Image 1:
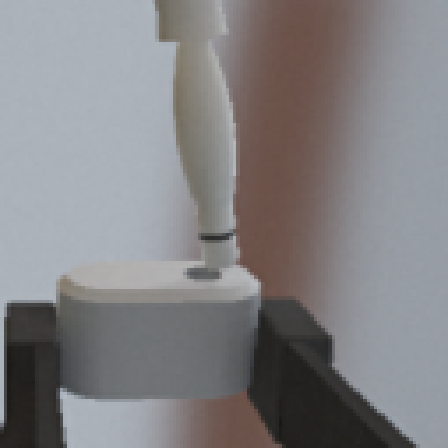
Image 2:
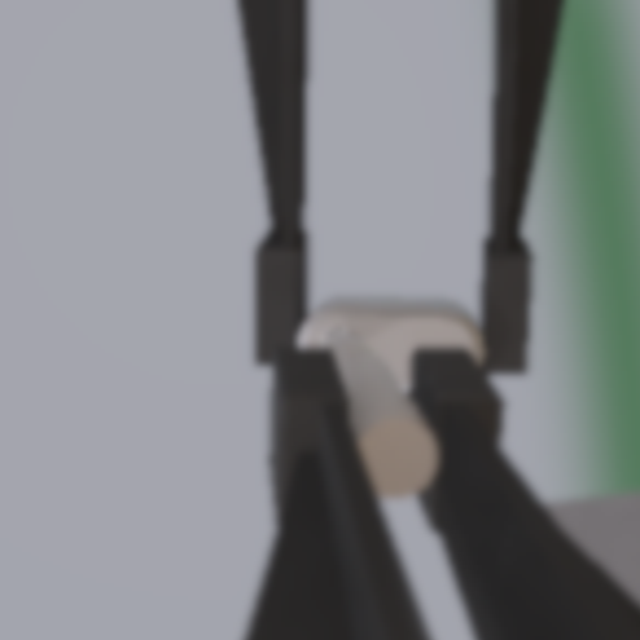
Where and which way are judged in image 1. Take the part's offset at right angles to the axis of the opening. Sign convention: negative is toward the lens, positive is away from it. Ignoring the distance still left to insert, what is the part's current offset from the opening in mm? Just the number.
-1

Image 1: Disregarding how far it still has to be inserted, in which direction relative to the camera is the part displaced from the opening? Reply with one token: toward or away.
toward

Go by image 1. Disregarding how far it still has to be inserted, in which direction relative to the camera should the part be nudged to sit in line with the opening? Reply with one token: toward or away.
away

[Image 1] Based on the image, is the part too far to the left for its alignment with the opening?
No

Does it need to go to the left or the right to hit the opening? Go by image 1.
left

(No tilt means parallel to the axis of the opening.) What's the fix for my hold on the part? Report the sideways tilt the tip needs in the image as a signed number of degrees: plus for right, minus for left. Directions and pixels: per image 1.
-10°
